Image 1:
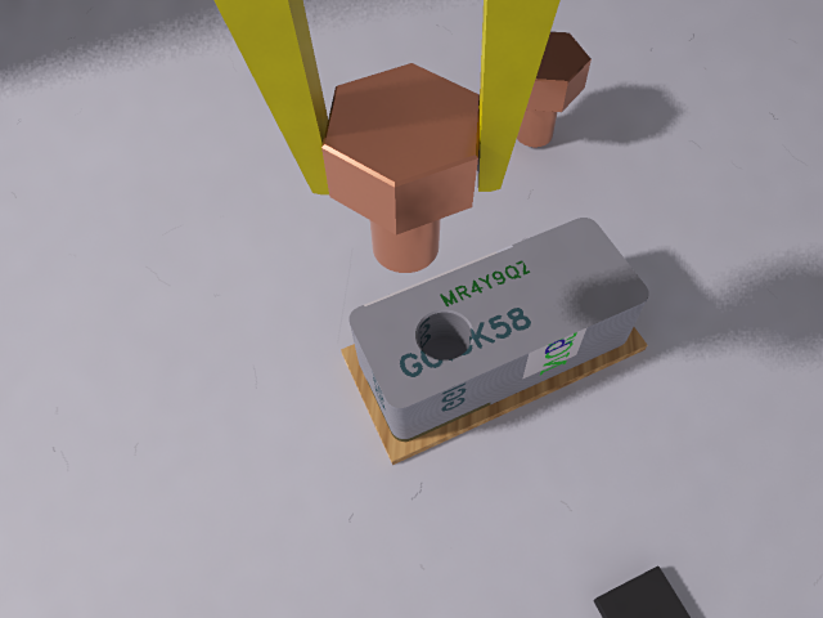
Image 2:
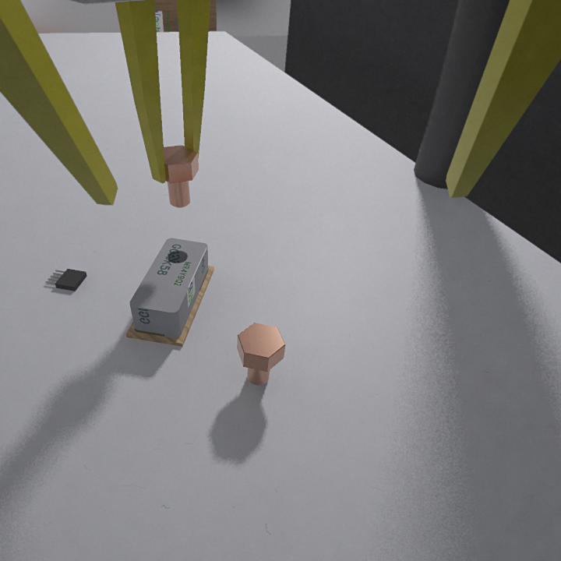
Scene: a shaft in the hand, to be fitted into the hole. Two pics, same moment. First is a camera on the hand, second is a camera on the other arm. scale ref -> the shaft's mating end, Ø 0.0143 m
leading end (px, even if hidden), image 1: [405, 251]
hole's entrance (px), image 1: [444, 334]
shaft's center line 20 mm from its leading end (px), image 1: [404, 188]
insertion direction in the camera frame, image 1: [0.04, 0.52, 0.86]
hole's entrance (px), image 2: [177, 256]
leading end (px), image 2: [180, 203]
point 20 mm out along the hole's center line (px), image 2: [175, 234]
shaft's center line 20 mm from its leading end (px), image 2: [177, 178]
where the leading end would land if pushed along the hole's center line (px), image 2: [183, 250]
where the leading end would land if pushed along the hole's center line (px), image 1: [412, 341]
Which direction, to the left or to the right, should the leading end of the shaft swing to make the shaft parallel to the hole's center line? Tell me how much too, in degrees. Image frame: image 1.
2° right
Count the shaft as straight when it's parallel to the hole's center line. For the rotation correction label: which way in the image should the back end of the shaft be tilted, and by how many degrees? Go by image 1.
Left, 2°
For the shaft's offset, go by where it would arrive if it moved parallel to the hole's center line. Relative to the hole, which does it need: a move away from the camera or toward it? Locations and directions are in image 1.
away
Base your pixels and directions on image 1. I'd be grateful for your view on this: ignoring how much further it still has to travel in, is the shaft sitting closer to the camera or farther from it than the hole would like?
closer
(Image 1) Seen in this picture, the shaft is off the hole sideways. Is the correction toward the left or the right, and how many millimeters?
Toward the right, 8.8 mm
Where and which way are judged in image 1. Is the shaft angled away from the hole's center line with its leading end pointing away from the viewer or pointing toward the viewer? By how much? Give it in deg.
0°
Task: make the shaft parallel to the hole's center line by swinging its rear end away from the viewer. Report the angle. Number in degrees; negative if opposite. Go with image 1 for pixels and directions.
0
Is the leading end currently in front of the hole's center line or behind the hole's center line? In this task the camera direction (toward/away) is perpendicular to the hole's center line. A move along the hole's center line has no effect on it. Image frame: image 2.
behind
